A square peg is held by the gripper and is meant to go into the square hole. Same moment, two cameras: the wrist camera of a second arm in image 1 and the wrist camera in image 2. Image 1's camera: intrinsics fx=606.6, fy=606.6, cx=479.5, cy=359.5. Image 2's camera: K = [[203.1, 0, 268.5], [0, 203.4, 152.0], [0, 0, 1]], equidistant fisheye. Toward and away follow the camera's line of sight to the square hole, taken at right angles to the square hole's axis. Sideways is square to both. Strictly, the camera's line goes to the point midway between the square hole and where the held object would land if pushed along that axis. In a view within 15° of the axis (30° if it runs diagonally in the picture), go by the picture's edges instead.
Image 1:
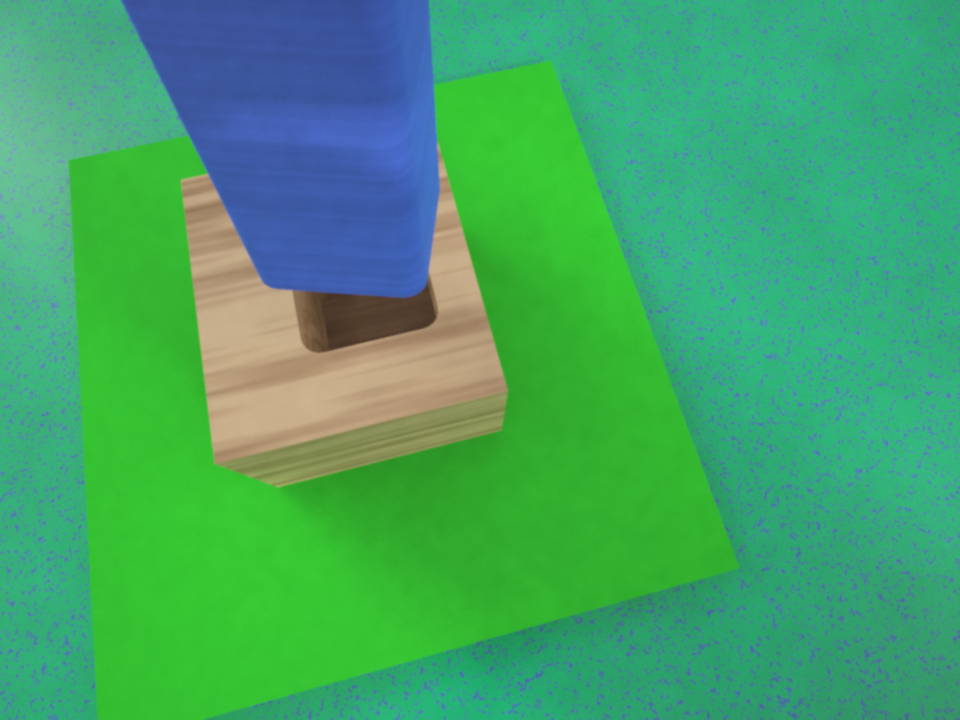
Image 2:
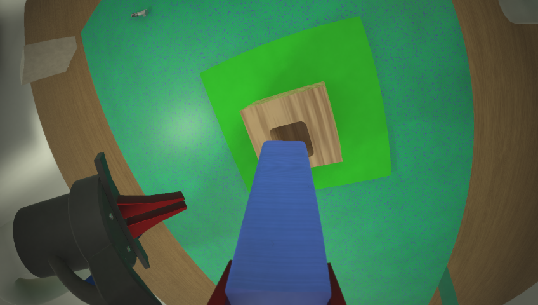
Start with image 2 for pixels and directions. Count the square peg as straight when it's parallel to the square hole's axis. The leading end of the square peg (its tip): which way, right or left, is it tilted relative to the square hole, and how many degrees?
Left, 10°
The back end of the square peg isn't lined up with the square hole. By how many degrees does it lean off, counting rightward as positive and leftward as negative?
+10°
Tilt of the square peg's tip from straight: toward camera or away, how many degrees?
Away, 4°
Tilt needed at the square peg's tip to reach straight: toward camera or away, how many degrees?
Toward, 4°
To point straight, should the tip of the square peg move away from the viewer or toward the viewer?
toward
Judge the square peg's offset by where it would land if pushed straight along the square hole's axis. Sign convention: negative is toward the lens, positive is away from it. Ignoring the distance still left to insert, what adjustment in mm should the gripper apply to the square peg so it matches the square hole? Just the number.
-4.3
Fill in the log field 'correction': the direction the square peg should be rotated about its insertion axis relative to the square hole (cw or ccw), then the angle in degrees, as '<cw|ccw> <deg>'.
ccw 19
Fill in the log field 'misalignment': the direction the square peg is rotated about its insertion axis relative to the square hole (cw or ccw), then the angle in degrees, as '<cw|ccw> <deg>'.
cw 19
